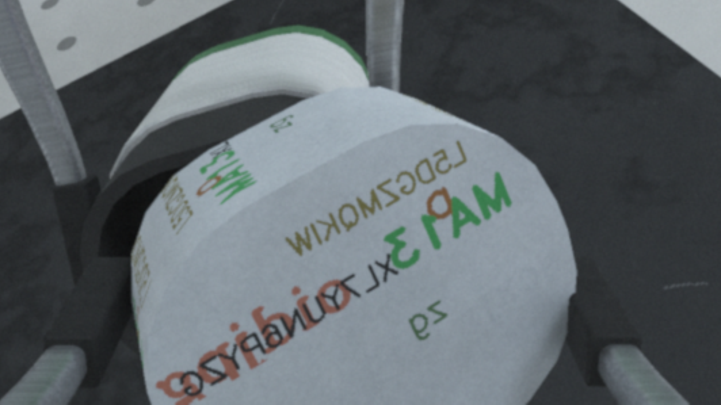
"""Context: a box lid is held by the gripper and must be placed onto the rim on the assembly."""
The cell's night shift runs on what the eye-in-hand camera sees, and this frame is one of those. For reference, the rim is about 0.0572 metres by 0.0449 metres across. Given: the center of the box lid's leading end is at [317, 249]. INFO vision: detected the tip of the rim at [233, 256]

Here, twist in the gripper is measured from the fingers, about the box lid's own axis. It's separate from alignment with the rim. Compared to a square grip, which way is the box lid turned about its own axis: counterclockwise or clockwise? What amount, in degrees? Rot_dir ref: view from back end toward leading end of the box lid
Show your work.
Across its leading end, its midline runs from [151, 344] to [467, 162]
Square in the fingers, that would run from [130, 271] to [480, 230]
So it's rolled about 25° counterclockwise
=> 25 degrees counterclockwise

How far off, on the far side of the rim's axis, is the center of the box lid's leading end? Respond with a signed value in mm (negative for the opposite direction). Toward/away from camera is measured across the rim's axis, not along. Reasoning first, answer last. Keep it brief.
Leading end at [317, 249], rim at [233, 256]
Gap along the axis ≈ 13.3 mm
Pushed straight on, it lands at [319, 216]
Its miss has a component of 53.0 px toward the camera
Scale that way ≈ 4.92 px/mm
Offset = 53.0 / 4.92 = 10.8 mm
=> -10.8

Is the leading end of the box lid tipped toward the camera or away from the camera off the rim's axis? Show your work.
Leading end at [317, 249]
30 mm back along its center line: [378, 325]
If it were straight, that would be at [310, 351]
The difference has a component of 29.4 px toward the camera
At about 6.59 px/mm, that's 29.4 / 6.59 = 4.5 mm
Its back end leans asin(4.5 / 30) = 9° that way, so its leading end points away from the camera
=> Away

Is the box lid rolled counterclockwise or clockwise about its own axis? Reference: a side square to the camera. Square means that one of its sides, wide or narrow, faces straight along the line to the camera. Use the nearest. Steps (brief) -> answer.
Across its leading end, its midline runs from [151, 344] to [467, 162]
Square to the camera, that would run from [171, 371] to [453, 135]
So it's rolled about 11° clockwise
=> Clockwise

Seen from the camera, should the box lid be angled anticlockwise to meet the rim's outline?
No
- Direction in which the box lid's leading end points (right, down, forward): [-0.31, -0.14, 0.94]
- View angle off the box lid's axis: 26 degrees
